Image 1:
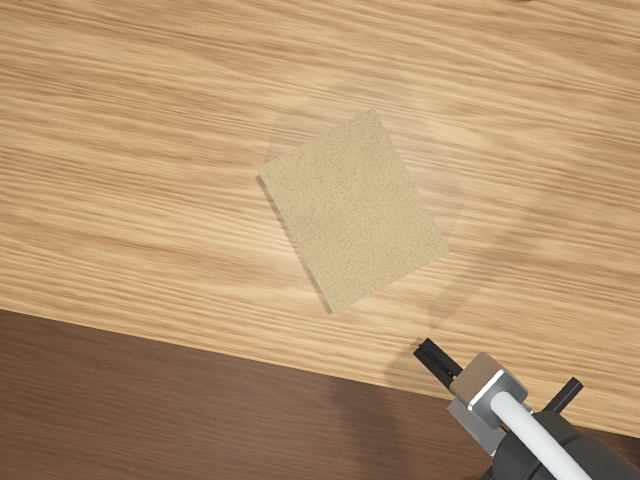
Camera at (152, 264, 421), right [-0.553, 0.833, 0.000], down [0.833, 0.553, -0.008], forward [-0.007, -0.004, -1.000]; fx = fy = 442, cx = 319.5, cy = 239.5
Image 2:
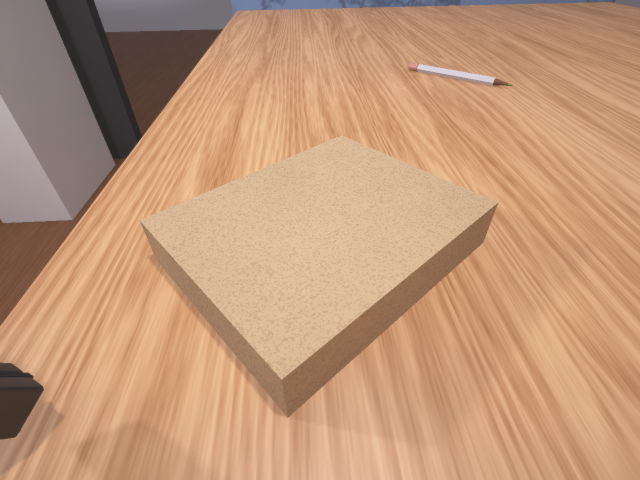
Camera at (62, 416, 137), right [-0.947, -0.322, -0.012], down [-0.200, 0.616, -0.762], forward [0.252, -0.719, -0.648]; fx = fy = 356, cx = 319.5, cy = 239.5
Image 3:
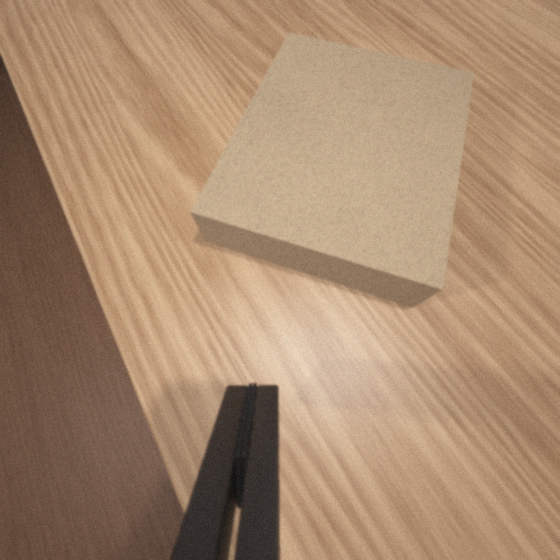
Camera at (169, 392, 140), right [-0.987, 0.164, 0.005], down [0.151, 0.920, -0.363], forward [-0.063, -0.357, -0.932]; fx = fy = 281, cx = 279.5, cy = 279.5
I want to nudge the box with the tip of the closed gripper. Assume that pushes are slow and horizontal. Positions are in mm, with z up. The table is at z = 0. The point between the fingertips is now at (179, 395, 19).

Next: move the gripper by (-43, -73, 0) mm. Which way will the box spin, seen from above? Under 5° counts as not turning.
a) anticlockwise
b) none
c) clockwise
b

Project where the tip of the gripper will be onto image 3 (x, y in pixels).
(319, 227)

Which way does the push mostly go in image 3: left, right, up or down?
up
